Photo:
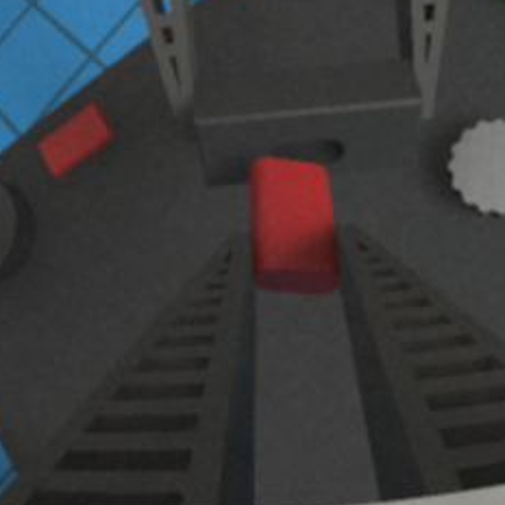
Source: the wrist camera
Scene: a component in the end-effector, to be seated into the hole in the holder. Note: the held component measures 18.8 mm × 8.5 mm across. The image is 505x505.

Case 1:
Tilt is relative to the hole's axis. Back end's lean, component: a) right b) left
b
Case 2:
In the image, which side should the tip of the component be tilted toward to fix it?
Left
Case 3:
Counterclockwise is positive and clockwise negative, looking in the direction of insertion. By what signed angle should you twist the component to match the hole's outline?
+17.7°
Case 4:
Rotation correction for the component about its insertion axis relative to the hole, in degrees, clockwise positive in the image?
-17.7
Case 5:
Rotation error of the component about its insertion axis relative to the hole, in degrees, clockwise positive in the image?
+17.7
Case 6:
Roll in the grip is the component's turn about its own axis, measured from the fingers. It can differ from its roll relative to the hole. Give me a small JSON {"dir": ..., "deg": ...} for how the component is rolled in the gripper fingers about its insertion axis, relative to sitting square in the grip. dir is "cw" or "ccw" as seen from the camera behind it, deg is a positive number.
{"dir": "cw", "deg": 17.7}
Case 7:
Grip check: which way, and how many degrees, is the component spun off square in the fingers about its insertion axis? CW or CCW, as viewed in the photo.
CW 17.7°
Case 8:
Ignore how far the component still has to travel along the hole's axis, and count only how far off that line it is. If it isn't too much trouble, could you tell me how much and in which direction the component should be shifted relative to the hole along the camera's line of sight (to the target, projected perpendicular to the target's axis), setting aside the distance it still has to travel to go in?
3.1 mm away from the camera
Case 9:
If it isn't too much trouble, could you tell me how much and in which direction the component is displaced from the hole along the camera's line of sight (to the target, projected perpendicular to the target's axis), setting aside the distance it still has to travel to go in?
3.1 mm toward the camera
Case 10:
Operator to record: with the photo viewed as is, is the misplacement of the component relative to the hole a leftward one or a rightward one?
Leftward
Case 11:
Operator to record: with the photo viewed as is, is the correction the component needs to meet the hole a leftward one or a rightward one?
Rightward
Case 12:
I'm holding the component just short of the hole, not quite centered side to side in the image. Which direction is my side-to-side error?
Leftward.
